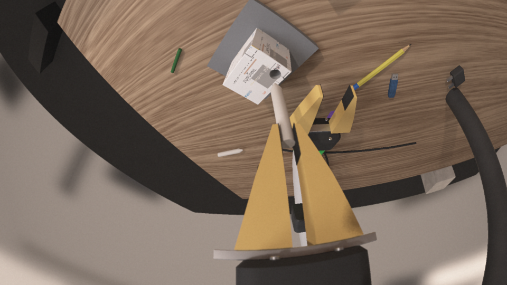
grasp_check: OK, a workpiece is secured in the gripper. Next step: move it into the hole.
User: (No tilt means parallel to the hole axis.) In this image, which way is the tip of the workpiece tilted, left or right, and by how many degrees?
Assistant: Left, 9 degrees
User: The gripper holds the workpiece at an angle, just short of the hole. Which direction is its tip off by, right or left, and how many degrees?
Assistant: Left, 9 degrees
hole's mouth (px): (275, 74)
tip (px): (274, 84)
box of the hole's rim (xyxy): [269, 69, 281, 79]
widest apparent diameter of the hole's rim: 12 px
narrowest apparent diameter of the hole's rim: 10 px
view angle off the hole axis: 32°
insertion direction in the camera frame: [0.12, -0.80, 0.59]
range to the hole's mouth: 21.0 cm
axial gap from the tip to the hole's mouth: 19.4 mm
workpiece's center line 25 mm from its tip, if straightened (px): (274, 99)
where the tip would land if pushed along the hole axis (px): (275, 74)
